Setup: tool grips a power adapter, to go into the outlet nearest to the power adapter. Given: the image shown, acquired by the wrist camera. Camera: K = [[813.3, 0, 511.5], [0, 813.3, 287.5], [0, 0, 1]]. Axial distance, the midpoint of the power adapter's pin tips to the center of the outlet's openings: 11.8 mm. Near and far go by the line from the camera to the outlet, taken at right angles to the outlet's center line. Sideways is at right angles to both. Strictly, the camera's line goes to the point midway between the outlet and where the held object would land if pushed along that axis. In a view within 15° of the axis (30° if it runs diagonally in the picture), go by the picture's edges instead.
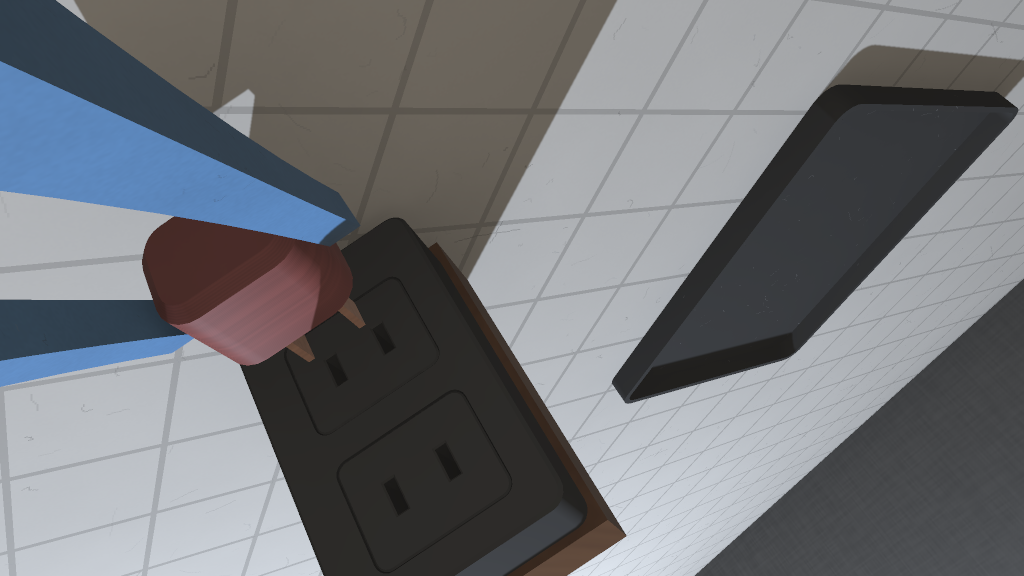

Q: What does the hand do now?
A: It's lined up and straight, so guide it straight in.

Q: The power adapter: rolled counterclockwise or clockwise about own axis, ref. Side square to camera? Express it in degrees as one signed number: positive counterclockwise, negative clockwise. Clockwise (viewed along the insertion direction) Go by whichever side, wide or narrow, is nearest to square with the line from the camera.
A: -22

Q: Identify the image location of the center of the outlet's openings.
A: (359, 353)

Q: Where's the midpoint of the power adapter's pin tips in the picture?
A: (332, 332)

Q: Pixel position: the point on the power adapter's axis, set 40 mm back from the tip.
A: (218, 245)

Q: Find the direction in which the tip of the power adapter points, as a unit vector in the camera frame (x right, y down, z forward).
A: [0.29, 0.42, 0.86]

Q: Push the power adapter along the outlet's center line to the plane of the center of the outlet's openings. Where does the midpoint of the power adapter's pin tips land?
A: (358, 351)

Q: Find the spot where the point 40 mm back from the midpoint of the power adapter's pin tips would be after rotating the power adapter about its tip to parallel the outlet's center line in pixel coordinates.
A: (217, 247)
